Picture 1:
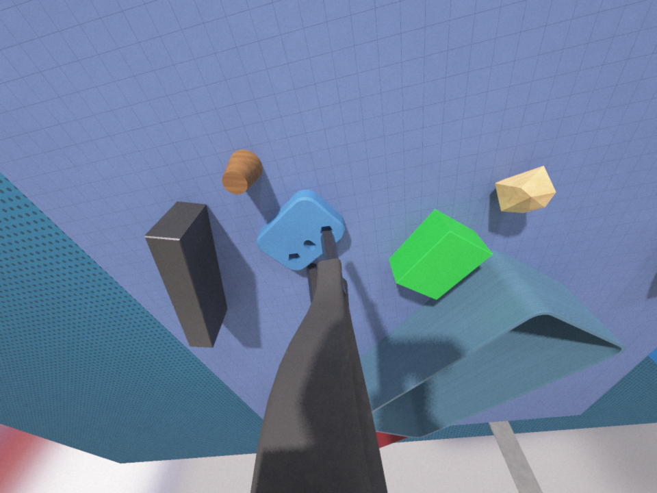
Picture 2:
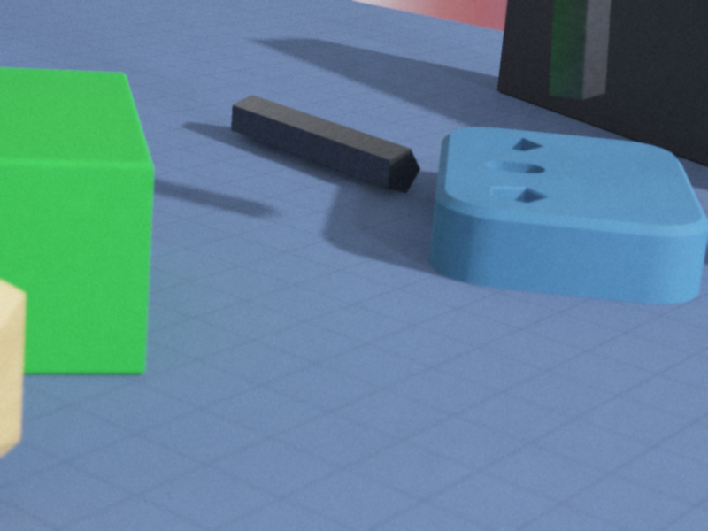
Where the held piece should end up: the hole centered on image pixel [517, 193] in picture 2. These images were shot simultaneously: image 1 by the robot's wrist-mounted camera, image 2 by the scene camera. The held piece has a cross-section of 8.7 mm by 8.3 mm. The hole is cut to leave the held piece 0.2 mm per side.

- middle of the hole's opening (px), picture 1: x=326, y=231
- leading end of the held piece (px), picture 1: x=327, y=235
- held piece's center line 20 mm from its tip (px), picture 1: x=330, y=257
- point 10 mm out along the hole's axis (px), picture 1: x=326, y=239
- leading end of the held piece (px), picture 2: x=575, y=91
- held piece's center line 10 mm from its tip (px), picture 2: x=578, y=27
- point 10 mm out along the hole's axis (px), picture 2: x=524, y=133
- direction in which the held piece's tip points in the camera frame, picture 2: [0.00, 0.93, 0.36]
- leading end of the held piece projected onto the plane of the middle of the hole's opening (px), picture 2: x=559, y=210
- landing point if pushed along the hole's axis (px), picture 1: x=327, y=219

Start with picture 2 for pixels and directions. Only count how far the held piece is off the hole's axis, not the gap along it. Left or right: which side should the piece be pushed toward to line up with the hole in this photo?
left

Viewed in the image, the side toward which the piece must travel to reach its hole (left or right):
Left

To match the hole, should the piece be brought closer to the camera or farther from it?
Farther

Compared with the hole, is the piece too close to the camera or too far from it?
Too close

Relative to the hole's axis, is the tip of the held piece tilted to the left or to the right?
right

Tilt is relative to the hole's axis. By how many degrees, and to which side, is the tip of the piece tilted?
4° to the right

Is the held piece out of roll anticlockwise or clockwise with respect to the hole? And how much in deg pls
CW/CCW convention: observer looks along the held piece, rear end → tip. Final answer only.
clockwise, 6°

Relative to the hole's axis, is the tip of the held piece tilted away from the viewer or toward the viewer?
away

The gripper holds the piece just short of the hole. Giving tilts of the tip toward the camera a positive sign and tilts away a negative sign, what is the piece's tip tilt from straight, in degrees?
-4°

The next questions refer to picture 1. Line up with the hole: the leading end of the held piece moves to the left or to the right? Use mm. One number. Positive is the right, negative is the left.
-0.4

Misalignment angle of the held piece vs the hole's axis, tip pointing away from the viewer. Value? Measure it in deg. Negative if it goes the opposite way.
-1
